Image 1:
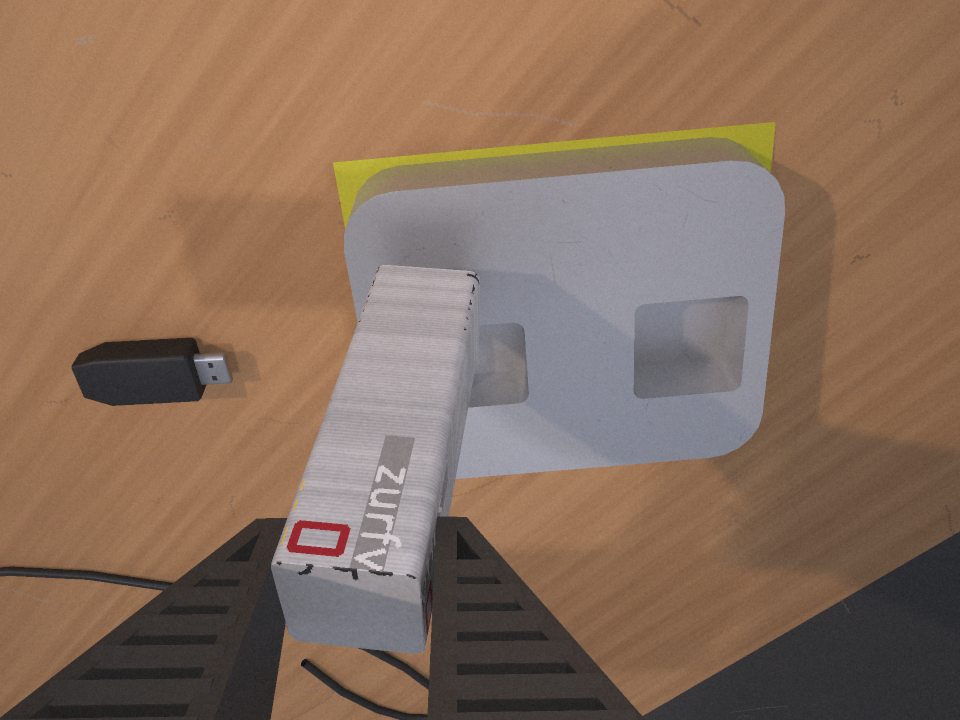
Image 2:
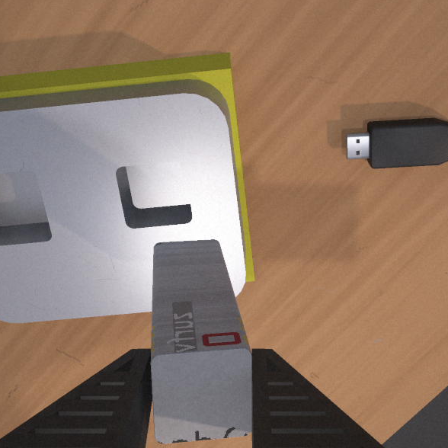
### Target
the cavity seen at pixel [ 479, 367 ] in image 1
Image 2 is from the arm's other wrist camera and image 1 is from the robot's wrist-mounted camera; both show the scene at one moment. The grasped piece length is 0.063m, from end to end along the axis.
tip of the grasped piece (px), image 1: (429, 309)
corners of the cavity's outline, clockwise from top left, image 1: (426, 330), (523, 321), (529, 402), (437, 410)
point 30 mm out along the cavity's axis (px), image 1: (482, 456)
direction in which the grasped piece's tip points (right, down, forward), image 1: [0.11, -0.66, 0.74]
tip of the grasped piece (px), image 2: (187, 271)
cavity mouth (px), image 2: (154, 195)
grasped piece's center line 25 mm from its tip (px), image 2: (192, 309)
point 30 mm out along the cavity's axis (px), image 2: (138, 247)
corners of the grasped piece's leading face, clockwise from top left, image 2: (153, 242), (219, 238), (221, 300), (156, 304)
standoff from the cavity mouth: 1.03 cm
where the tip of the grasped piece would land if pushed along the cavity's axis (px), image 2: (190, 253)
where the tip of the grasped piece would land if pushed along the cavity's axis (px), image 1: (431, 284)
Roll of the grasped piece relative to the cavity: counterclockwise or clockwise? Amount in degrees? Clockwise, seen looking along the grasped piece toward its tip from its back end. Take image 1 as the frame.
6 degrees clockwise
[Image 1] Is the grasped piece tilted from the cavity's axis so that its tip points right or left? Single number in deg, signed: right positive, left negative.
7
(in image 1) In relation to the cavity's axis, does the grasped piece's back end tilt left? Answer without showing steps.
yes
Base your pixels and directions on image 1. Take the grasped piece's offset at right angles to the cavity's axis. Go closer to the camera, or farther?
Farther.
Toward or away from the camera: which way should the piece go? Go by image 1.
Away from the camera
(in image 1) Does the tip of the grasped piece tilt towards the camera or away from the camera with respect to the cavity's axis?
towards
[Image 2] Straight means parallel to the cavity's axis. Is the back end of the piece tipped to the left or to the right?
right
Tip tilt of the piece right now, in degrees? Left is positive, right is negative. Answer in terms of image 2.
+5°
